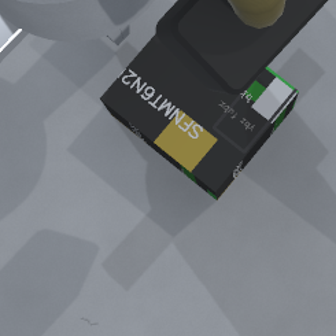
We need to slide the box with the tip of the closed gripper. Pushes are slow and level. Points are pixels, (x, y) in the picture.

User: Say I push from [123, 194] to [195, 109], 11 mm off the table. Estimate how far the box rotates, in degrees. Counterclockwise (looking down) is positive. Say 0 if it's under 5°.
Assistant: 0
